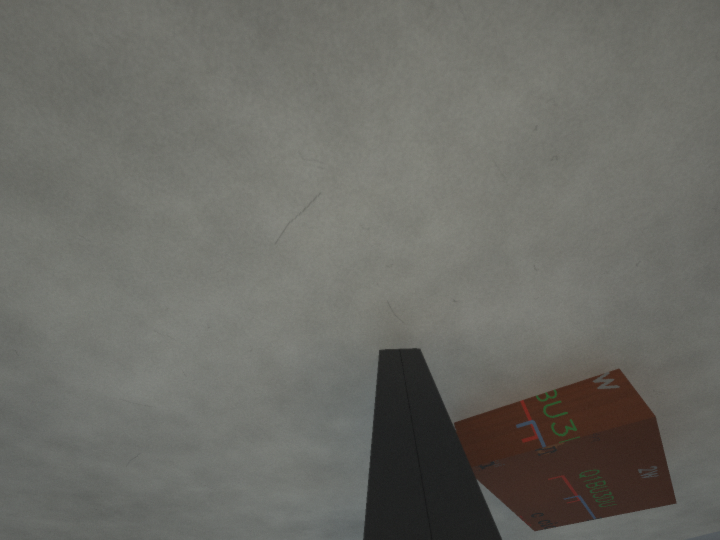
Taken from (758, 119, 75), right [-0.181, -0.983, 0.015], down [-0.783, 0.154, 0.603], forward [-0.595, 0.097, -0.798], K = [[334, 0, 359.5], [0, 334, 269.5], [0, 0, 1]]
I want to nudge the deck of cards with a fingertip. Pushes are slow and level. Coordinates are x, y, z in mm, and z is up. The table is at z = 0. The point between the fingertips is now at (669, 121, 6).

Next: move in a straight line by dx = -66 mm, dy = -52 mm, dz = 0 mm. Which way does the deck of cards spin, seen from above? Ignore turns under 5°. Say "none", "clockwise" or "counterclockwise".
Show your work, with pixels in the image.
The push goes from (398, 359) to (536, 440).
In the image, it goes mostly right.
The center of mass is at (569, 464). Projected to the push's height, it's at (566, 457).
The push's line passes through the center of mass.
Pushing right, through the center of mass, slides it with almost no turn.
Answer: none
